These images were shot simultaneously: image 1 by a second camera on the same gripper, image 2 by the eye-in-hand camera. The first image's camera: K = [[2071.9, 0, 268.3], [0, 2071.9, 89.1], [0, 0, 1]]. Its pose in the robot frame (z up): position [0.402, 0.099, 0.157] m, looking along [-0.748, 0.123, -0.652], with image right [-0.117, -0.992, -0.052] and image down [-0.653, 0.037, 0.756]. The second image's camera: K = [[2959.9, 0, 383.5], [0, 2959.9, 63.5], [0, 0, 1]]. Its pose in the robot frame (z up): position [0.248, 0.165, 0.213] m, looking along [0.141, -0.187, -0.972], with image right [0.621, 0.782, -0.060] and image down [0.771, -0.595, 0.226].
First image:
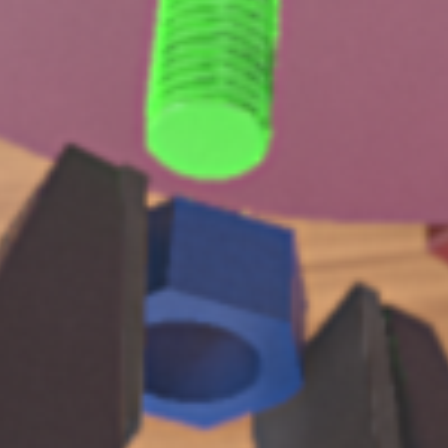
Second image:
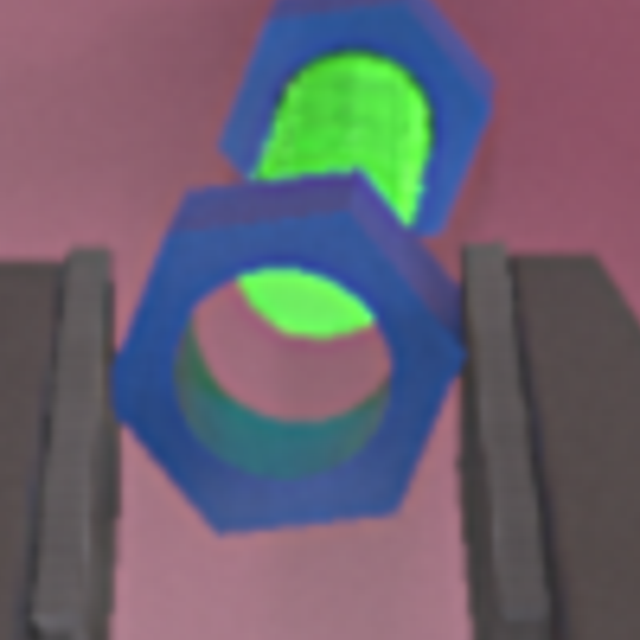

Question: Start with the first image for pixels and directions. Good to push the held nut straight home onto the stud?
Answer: Yes. It's lined up and straight, so slide it straight on.
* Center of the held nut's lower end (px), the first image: (195, 267)
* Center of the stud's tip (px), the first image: (207, 141)
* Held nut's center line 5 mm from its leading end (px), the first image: (190, 322)
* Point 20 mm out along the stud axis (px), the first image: (187, 354)
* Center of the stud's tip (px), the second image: (317, 255)
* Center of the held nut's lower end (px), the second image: (298, 322)
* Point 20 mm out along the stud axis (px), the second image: (284, 371)
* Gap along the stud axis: 12.2 mm
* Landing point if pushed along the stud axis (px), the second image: (317, 255)
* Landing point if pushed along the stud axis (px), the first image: (207, 141)
